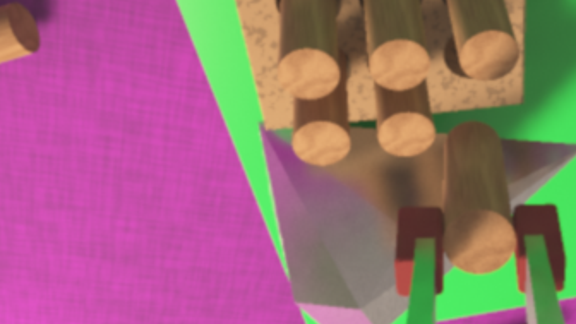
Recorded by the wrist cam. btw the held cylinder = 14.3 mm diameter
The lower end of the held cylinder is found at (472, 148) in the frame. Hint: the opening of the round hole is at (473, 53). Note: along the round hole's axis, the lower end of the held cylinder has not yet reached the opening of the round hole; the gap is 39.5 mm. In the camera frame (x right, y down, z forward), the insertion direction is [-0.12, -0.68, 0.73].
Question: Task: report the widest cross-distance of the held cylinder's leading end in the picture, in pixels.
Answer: 58 px
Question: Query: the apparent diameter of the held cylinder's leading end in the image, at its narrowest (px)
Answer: 53 px
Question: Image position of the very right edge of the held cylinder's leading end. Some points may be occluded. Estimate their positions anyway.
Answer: (501, 142)
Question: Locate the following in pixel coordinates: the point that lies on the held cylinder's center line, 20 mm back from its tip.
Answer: (475, 180)
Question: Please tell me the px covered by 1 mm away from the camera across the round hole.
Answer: 2.9
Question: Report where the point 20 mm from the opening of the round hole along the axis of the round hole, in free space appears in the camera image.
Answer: (483, 97)
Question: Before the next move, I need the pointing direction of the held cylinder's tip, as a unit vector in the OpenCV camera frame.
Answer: [-0.01, -0.40, 0.91]
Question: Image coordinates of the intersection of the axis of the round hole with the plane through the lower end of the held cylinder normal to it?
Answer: (495, 145)
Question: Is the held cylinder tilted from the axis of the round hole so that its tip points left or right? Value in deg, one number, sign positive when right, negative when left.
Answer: 2
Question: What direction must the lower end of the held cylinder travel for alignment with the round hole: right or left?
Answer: right
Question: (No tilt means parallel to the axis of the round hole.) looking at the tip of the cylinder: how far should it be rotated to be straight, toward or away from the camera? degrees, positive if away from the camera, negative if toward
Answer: -20°
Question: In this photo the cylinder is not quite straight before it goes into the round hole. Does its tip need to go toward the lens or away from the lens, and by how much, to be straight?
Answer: Toward the lens, 20°
